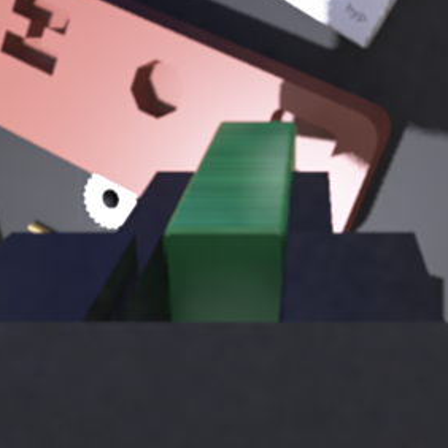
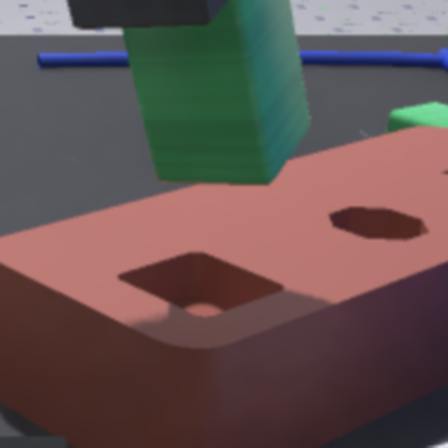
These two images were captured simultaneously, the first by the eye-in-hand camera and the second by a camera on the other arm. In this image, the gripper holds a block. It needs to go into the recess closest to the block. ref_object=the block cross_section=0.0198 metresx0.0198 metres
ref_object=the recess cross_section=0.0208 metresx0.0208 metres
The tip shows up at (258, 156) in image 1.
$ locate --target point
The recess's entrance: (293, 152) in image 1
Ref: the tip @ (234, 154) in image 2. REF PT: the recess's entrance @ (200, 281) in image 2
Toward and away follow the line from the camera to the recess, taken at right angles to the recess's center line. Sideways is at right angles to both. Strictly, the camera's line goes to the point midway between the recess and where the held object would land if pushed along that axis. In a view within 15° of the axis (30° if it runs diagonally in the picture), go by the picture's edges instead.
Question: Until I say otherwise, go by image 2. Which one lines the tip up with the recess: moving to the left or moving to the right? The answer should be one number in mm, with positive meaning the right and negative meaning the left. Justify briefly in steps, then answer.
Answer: Tip at (234, 154), recess at (200, 281)
Gap along the axis ≈ 21.7 mm
Pushed straight in, it lands at (222, 280)
Its miss has a component of 22.1 px to the right
Scale that way ≈ 6.15 px/mm
Offset = 22.1 / 6.15 = 3.6 mm
Final answer: -3.6
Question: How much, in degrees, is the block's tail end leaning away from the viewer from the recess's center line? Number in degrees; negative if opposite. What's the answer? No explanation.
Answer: -12
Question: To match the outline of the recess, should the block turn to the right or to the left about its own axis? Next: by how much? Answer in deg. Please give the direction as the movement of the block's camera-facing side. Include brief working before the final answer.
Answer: Across its tip, its midline runs from (181, 154) to (289, 156)
Matched to the recess, that would run from (192, 144) to (279, 166)
So it's rolled about 20° to the right
Final answer: 20° left
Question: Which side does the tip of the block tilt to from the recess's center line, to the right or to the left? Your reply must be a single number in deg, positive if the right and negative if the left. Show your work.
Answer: Tip at (234, 154)
20 mm back along its center line: (211, 40)
If it were straight, that would be at (246, 30)
The difference has a component of 33.2 px to the left
At about 6.65 px/mm, that's 33.2 / 6.65 = 5.0 mm
Its tail end leans asin(5.0 / 20) = 14° that way, so its tip points to the right
Final answer: 14
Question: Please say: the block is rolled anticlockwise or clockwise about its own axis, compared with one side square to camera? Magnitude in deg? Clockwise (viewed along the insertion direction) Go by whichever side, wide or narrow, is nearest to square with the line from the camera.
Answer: 26° clockwise
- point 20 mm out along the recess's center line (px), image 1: (270, 166)
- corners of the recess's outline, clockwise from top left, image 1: (274, 106), (338, 135), (312, 199), (250, 169)
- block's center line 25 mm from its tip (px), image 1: (247, 198)
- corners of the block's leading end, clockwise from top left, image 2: (202, 126), (308, 127), (269, 186), (159, 182)
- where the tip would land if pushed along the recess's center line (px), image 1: (284, 142)
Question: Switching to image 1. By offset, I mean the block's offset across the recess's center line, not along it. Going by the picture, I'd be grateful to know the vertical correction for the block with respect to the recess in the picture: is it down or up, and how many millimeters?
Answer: Down, 3.9 mm
